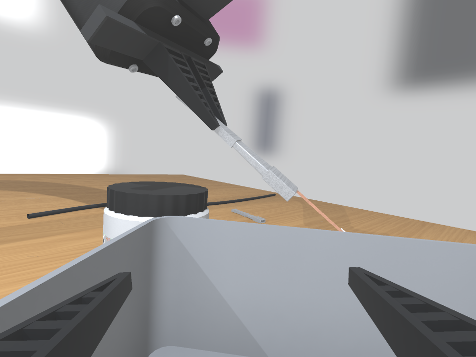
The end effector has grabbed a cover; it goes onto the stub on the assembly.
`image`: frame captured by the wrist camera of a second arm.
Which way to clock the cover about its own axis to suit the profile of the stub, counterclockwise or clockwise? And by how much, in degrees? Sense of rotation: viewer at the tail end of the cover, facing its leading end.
16° counterclockwise
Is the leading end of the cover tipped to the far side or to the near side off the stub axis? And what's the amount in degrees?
6° to the near side
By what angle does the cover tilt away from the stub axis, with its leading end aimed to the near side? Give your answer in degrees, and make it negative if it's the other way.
+6
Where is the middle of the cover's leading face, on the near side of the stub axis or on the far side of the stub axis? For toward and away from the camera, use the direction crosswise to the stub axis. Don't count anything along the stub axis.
near side
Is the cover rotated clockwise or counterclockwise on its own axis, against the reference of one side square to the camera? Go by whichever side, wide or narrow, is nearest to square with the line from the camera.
clockwise
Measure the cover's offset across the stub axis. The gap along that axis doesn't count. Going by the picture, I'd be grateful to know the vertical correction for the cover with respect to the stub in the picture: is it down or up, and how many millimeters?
Up, 3.4 mm
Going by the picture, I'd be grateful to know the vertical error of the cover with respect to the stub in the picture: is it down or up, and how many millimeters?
Down, 3.4 mm
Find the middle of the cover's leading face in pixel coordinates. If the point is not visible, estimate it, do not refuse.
(293, 194)
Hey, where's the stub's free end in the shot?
(297, 191)
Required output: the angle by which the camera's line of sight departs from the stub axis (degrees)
78
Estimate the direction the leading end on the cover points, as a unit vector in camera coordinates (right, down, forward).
[0.73, 0.68, -0.11]
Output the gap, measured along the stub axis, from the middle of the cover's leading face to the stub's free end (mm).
15.8
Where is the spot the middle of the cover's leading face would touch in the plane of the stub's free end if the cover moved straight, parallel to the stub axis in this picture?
(314, 214)
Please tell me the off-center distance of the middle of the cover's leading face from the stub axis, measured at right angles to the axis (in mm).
74.9
